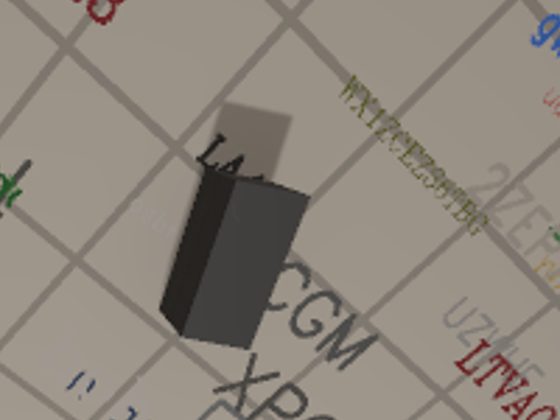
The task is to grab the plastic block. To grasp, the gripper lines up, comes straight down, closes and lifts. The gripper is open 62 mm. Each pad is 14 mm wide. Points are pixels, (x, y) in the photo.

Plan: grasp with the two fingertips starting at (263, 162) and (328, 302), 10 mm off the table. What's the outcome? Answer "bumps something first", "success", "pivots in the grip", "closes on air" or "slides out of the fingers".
slides out of the fingers
